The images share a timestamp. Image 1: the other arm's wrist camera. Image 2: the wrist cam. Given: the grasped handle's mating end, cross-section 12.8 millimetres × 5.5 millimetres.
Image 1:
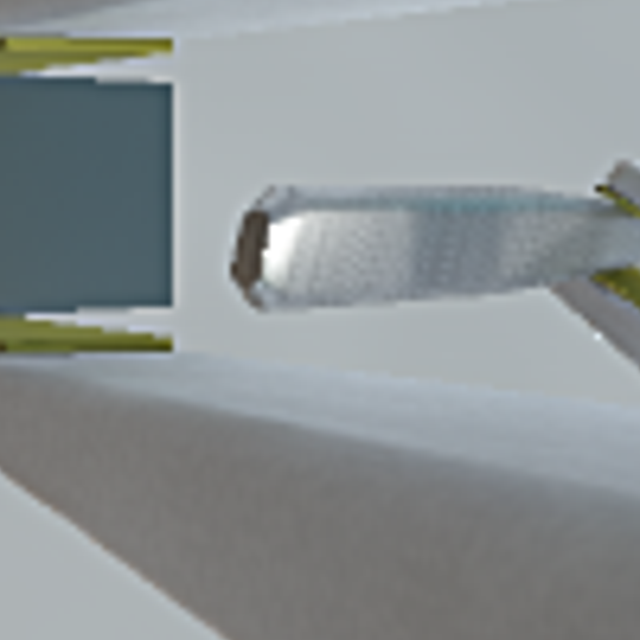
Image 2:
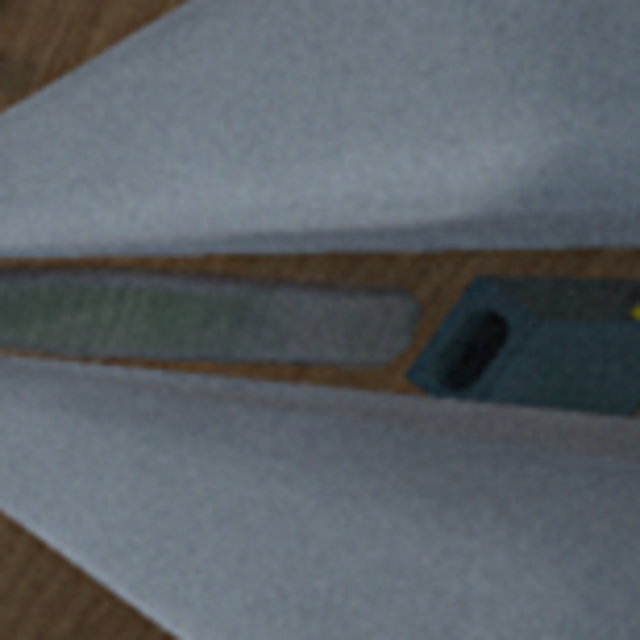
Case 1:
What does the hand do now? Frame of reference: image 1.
Swing the grasped handle's rear end 3° closer to the camera, pivoting on its leading end. Roll it 14° clockwise, as seen from its rear end. Move the grasped handle 5.3 mm up in the image and 0.9 mm farther from the camera. Then guide it straight in.

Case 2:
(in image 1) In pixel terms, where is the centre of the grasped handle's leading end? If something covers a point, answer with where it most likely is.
(250, 248)

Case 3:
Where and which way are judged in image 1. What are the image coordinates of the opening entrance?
(118, 194)

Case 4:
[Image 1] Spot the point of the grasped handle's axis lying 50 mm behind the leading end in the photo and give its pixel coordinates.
(488, 241)

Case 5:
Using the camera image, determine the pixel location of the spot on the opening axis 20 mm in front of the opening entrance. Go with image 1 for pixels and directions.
(247, 194)

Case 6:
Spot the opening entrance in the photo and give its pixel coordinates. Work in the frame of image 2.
(470, 350)

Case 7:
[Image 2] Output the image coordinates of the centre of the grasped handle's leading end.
(405, 326)

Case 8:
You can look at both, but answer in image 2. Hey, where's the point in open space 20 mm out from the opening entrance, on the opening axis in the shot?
(373, 351)

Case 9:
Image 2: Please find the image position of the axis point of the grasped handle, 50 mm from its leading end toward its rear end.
(115, 312)

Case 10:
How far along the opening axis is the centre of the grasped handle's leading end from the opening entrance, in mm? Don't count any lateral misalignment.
18.9 mm

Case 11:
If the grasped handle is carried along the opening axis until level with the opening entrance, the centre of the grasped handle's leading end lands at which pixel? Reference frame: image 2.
(497, 326)

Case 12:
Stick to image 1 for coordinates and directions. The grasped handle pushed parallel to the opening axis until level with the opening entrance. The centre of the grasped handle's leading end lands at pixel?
(128, 252)

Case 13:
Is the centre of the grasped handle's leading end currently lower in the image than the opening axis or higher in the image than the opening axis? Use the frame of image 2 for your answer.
higher

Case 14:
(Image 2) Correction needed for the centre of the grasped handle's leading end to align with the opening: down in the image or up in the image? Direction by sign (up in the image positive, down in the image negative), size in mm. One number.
-3.6
